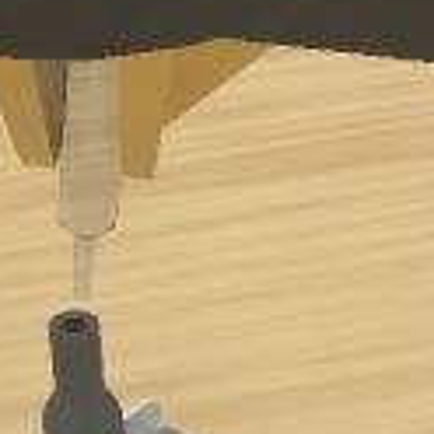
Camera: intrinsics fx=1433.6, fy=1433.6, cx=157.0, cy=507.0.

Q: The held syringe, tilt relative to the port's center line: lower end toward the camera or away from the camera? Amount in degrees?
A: 1.4° away
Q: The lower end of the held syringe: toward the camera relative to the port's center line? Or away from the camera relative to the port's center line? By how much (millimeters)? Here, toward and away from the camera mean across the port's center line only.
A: 1.2 mm toward
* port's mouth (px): [73, 325]
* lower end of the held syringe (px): [81, 294]
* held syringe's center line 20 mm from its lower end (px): [89, 183]
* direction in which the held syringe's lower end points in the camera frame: [-0.10, 0.71, 0.69]
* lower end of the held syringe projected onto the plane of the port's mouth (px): [84, 328]
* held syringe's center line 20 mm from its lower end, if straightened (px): [72, 181]
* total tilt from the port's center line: 7.6°
